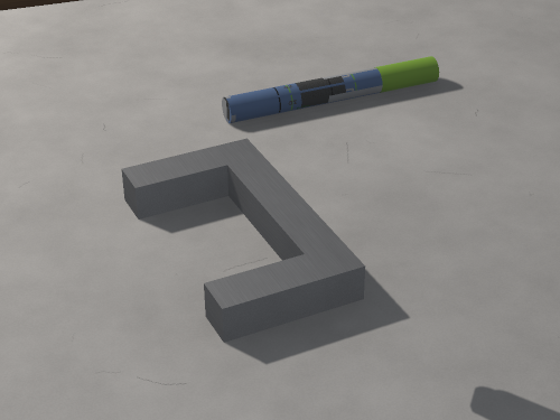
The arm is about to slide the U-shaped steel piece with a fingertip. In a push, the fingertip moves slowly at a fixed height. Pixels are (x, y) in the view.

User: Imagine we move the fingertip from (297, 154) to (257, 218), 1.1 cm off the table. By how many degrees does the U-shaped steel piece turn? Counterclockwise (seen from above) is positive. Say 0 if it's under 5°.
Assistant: 11
